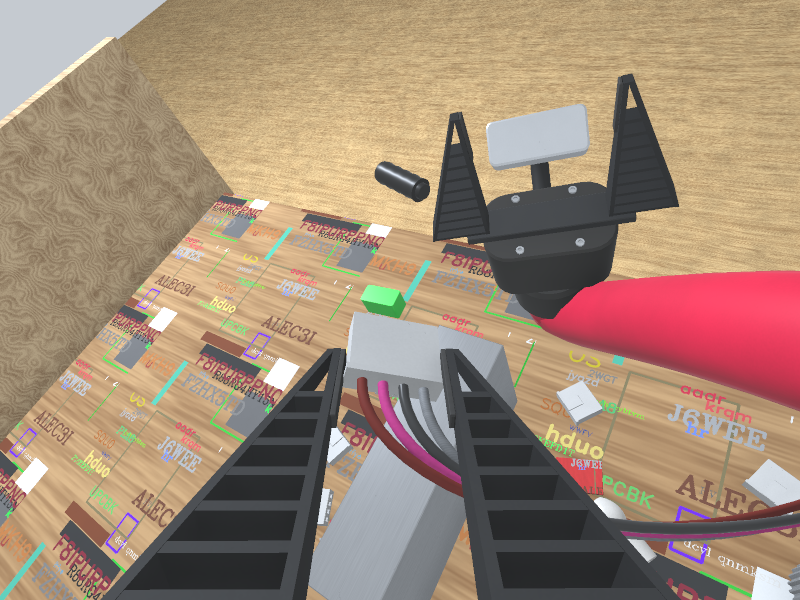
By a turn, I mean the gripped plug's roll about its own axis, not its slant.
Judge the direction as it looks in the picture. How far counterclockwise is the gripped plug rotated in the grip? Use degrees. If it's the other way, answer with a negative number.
-14

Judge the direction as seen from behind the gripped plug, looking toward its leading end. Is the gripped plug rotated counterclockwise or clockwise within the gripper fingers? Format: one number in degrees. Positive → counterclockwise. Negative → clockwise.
-14

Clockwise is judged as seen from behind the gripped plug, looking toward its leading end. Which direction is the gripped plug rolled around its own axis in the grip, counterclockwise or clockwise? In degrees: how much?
14 degrees clockwise
